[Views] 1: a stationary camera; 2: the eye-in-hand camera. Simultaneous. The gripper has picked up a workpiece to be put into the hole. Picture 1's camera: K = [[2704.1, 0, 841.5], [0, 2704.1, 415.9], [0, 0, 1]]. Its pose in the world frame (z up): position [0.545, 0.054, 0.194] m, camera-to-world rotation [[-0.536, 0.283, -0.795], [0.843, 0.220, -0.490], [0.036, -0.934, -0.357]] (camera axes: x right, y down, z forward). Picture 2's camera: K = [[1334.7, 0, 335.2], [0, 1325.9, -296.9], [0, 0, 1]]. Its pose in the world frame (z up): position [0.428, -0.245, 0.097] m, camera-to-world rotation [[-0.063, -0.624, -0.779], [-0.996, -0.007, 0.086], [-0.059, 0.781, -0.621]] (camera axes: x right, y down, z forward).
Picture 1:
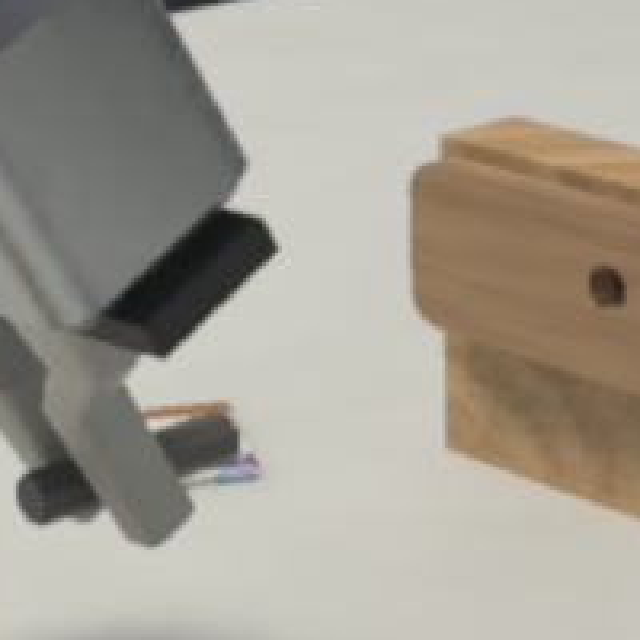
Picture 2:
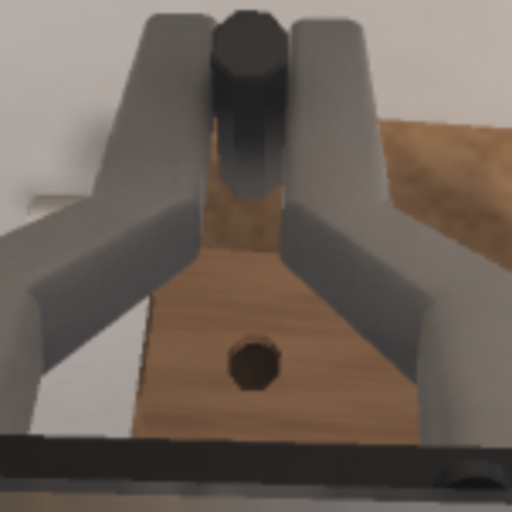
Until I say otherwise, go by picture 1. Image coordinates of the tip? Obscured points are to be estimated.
[226, 435]
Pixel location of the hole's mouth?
[607, 289]
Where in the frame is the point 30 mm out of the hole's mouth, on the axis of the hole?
[482, 329]
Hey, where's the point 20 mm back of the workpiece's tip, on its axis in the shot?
[116, 471]
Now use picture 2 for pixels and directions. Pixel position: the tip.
[252, 167]
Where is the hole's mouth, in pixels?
[254, 362]
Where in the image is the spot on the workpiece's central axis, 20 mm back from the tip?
[250, 102]
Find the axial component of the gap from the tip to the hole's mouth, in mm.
83.5 mm
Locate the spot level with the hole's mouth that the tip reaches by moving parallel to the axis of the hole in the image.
[255, 340]
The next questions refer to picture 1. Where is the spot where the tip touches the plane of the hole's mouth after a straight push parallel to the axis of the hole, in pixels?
[607, 307]
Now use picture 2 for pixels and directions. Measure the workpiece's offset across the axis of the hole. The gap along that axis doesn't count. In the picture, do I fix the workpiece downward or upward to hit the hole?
Fix it downward in the picture.
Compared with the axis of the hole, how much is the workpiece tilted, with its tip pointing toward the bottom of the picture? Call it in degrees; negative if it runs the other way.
0
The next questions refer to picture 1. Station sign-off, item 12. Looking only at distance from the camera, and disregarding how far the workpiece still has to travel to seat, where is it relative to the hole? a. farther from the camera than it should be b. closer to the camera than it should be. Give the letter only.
a
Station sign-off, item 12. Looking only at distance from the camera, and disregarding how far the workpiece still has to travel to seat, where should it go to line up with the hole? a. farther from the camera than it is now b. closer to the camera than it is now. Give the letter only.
b
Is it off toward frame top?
No
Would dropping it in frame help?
No
